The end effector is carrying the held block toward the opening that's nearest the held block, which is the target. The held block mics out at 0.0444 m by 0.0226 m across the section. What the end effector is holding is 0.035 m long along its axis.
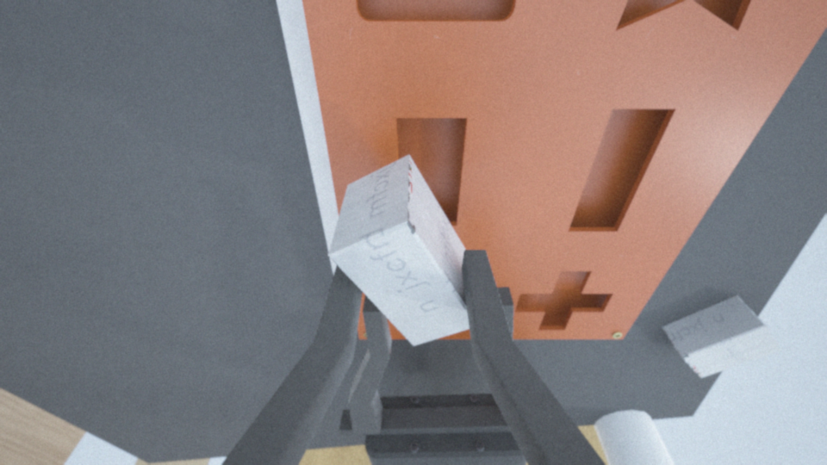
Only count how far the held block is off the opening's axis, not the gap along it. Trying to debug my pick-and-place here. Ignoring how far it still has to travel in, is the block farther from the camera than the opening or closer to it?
Farther

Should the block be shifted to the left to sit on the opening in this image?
No

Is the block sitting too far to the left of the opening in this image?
Yes

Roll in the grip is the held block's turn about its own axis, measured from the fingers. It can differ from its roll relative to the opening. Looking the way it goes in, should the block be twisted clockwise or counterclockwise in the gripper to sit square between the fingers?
It should be twisted clockwise in the gripper.

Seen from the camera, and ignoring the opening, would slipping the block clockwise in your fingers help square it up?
Yes

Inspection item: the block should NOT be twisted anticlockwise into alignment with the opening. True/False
True

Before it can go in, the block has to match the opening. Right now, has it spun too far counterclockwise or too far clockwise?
counterclockwise

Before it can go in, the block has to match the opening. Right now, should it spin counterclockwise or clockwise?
clockwise
